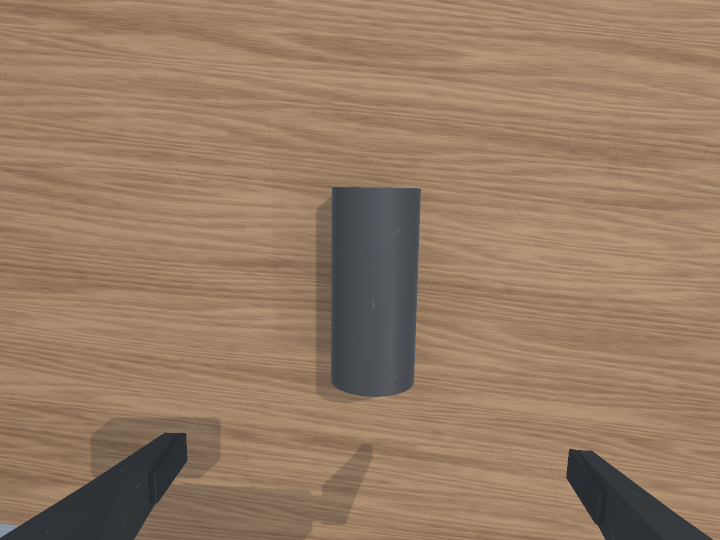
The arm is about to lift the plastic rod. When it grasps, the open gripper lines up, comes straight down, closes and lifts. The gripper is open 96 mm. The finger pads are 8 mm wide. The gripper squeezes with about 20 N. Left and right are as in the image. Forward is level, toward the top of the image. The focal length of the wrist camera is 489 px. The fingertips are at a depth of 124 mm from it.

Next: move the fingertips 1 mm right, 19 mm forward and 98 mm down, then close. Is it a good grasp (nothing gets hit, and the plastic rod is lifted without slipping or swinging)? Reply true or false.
false
